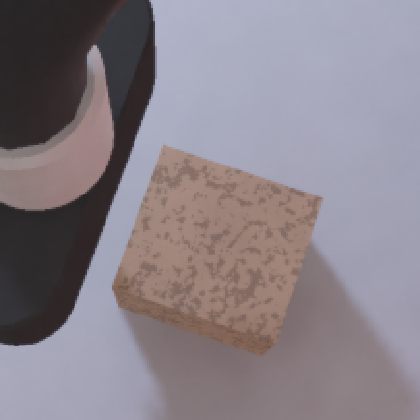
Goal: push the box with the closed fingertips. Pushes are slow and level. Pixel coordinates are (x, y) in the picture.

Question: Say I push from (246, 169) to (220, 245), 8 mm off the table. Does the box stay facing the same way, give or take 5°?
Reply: Yes
